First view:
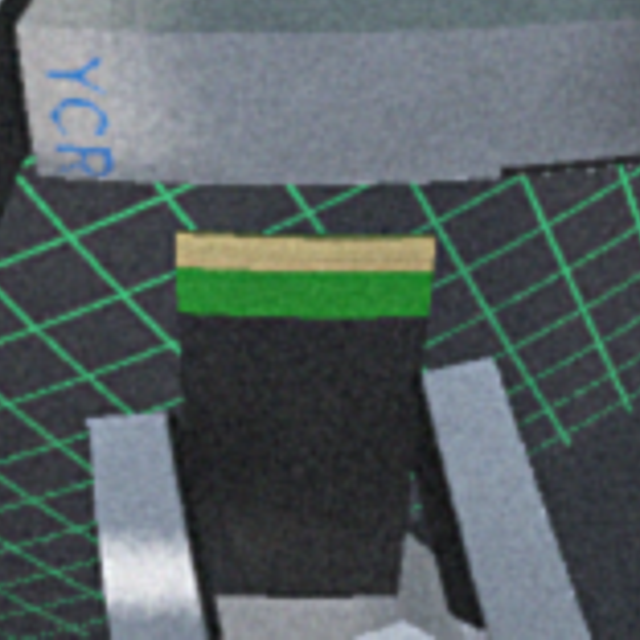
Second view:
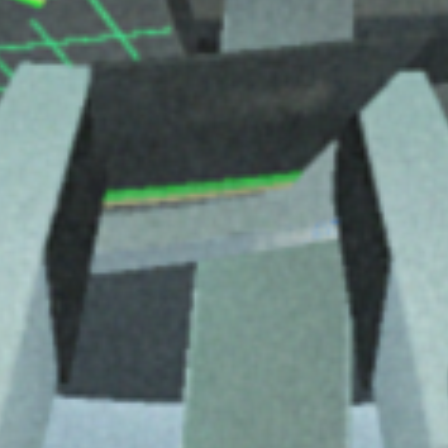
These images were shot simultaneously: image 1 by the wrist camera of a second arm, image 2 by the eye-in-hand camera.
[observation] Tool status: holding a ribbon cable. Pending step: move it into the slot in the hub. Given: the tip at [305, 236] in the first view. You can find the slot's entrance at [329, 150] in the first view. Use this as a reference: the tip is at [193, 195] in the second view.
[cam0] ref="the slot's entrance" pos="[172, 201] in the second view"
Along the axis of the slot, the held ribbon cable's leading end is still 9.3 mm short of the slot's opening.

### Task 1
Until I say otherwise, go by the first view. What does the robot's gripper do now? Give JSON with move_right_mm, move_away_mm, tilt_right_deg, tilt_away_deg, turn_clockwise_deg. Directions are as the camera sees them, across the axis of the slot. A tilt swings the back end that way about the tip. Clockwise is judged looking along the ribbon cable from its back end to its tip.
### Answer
{"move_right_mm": 2.5, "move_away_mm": 1.8, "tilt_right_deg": 3, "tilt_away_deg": 5, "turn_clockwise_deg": -2}
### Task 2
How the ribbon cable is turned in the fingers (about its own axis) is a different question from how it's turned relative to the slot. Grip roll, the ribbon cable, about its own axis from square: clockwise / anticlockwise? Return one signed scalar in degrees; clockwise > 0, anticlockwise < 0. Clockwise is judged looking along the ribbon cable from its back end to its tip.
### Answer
-9
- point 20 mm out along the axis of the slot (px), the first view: [332, 302]
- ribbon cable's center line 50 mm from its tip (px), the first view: [297, 552]
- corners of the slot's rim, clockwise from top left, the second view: [80, 207], [262, 183], [264, 193], [81, 217]
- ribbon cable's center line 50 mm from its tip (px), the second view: [247, 90]
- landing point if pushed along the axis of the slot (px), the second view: [192, 211]
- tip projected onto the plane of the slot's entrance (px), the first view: [303, 161]
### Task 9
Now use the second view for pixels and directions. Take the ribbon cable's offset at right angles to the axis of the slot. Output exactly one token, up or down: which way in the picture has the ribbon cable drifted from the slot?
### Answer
down
